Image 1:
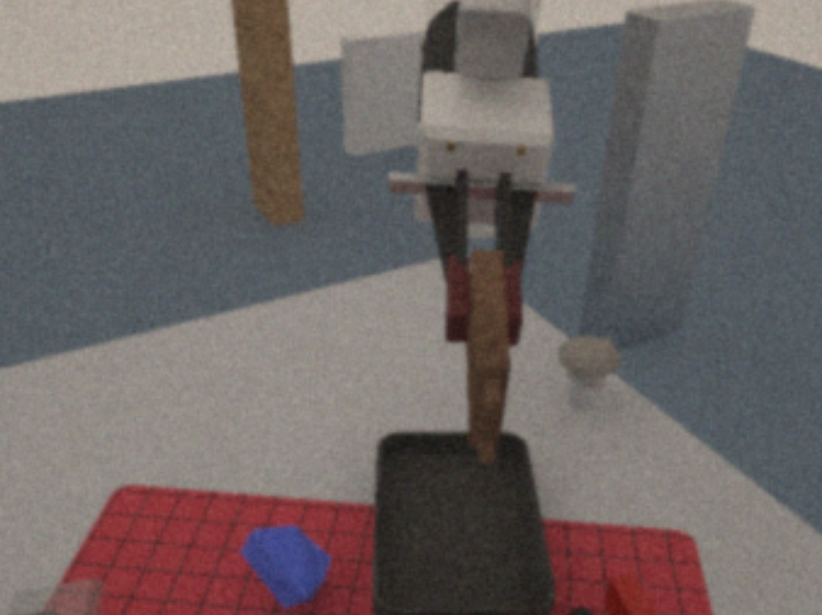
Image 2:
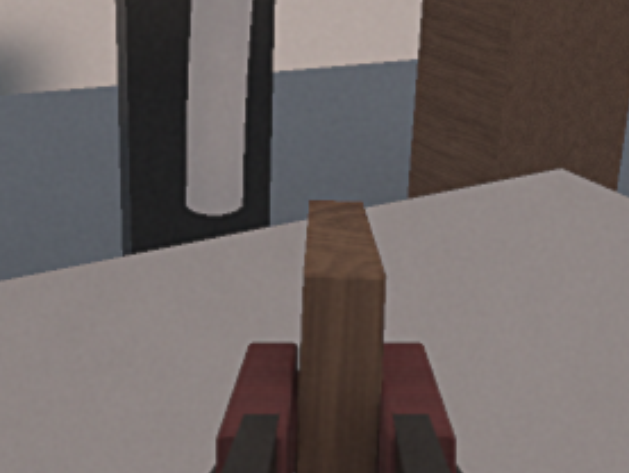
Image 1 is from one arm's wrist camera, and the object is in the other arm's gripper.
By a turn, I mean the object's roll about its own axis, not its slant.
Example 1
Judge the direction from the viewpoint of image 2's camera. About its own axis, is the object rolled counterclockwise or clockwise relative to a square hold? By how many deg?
clockwise, 2.4 degrees
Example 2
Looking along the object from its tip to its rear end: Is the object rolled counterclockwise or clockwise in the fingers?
counterclockwise
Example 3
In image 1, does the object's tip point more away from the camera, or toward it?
toward
